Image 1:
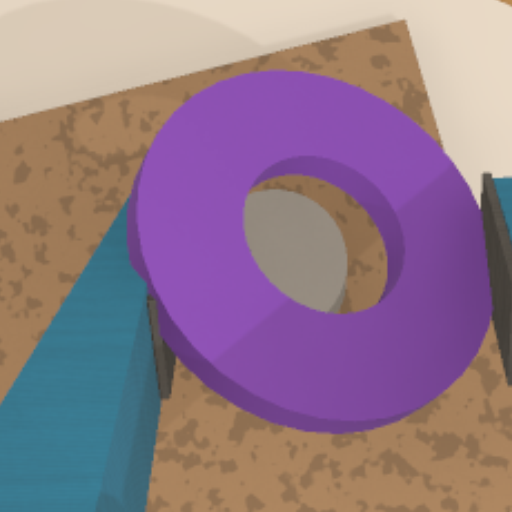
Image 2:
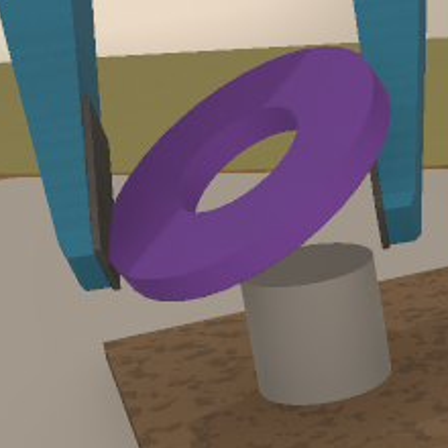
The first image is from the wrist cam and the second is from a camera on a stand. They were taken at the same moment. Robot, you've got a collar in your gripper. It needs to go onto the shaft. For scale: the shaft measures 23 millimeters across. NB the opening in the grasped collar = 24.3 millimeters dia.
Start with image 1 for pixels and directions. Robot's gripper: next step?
Swing the collar's upper end 24° left and 17° down in the image, pivoting on its bottom. Move the collar 6.2 mm left. Then slide it straight on.
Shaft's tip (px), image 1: (273, 261)
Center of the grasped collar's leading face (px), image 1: (310, 249)
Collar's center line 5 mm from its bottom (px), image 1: (324, 234)
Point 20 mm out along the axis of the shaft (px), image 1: (265, 240)
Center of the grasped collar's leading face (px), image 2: (254, 182)
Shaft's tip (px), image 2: (306, 264)
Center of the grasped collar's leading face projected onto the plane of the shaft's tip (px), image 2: (270, 268)
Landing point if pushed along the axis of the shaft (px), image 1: (313, 264)

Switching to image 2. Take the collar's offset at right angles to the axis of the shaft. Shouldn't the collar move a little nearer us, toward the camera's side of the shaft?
Yes

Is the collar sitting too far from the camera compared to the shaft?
Yes

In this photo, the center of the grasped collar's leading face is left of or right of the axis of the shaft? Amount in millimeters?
6.1 mm left
